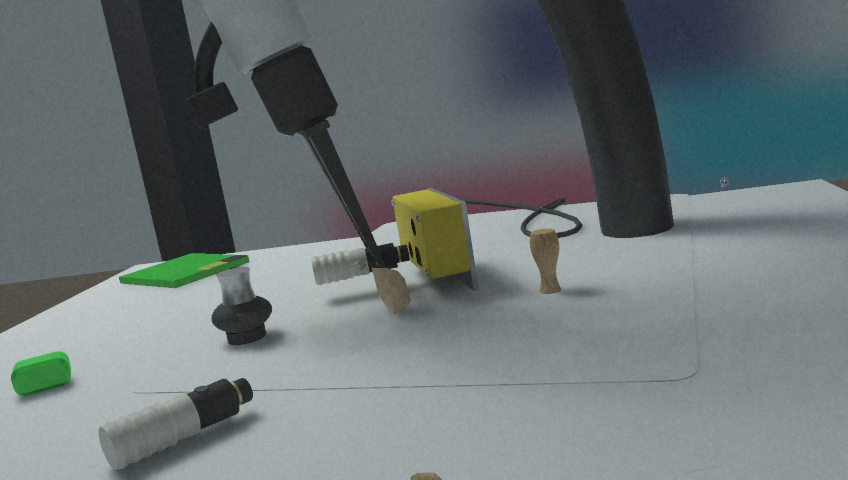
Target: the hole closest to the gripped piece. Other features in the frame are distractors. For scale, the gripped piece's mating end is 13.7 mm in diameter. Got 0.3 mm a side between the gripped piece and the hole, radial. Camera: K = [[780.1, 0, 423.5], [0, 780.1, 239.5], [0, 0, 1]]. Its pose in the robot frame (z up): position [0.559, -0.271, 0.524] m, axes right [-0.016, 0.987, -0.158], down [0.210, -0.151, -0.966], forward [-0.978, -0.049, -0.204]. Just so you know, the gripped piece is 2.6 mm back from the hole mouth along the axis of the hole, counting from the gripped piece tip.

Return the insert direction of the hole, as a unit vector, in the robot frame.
[-0.25, 0.97, 0.00]

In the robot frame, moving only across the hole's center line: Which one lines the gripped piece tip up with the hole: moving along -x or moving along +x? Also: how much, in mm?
Can't tell exactly from this view: somewhere between 7 mm -x and 6 mm +x. I'd look again from closer, or from another side.

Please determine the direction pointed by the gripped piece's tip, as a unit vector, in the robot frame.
[-0.16, 0.99, 0.01]

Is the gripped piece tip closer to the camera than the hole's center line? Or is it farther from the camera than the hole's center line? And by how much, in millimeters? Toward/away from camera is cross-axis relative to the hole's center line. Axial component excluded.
Can't tell exactly from this view: somewhere between 13 mm closer and 6 mm farther. A closer look or another angle would help.

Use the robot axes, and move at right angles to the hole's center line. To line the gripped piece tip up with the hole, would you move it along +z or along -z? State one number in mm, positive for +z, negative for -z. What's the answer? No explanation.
1

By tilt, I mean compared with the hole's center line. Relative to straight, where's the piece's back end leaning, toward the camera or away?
It's leaning away from the camera.

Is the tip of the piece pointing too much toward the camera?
Yes

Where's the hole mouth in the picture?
[410, 250]

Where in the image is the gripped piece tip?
[408, 252]

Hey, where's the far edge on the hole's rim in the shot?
[409, 250]

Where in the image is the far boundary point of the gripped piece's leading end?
[407, 252]

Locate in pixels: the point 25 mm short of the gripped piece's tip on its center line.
[377, 258]

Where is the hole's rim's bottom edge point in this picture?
[412, 258]

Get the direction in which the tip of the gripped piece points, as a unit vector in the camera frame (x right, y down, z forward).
[0.98, -0.20, 0.10]

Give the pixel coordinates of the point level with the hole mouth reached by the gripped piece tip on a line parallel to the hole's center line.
[411, 251]

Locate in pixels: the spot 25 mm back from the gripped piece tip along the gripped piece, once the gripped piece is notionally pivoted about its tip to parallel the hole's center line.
[378, 258]
